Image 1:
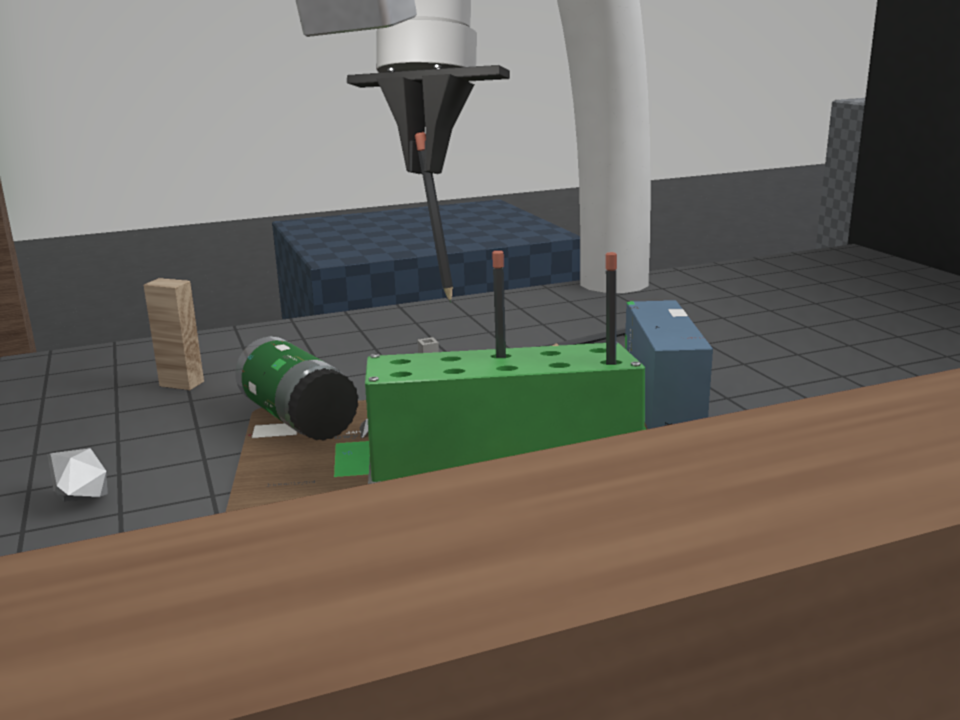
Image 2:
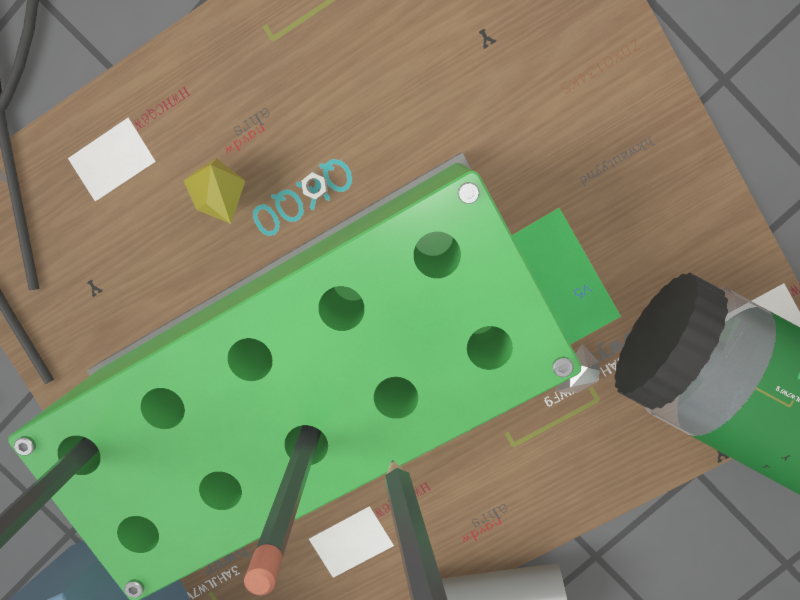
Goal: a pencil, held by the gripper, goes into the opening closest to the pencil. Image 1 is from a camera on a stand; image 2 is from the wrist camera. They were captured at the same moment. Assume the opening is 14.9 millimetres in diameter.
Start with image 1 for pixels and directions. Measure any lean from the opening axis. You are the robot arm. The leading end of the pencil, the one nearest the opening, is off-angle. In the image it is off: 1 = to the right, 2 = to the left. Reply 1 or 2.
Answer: 1
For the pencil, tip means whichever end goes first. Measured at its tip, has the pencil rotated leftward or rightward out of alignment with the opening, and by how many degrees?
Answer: Rightward, 8°
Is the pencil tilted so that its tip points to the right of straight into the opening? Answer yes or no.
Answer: yes
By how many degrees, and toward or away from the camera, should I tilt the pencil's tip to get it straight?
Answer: 4 degrees, away from the camera.
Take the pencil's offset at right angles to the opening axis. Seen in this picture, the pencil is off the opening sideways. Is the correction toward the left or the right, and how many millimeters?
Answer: Toward the left, 1.5 mm
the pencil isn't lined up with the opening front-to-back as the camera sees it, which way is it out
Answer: back, away from the camera
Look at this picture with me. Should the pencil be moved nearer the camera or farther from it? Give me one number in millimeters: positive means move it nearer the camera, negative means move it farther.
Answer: +2.8 mm
